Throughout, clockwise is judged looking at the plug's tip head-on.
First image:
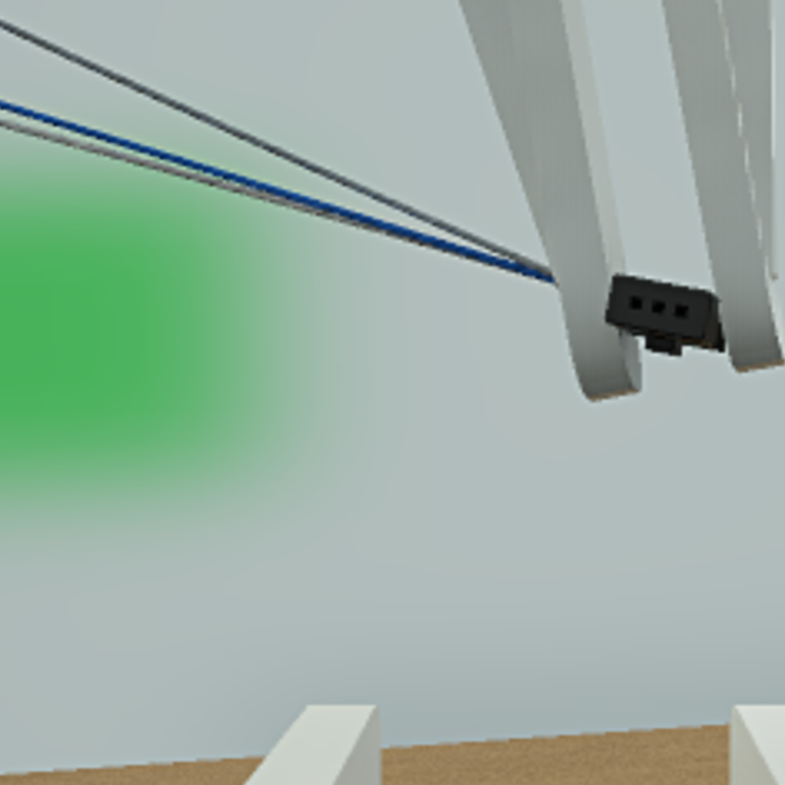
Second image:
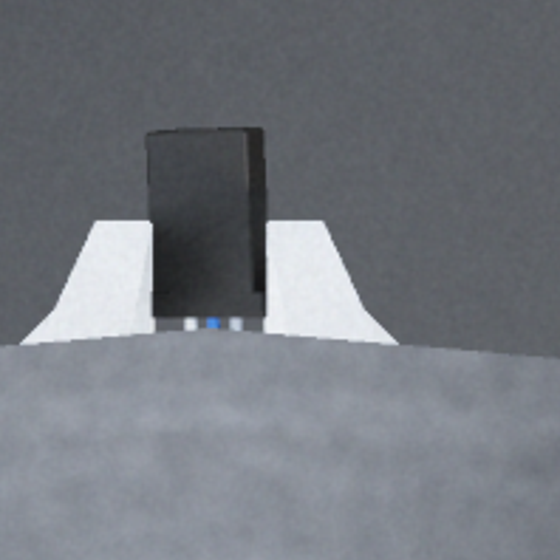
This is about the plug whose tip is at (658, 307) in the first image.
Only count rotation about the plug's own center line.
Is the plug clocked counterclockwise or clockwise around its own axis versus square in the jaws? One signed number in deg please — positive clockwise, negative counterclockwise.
22
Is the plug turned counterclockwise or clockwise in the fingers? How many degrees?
22° clockwise
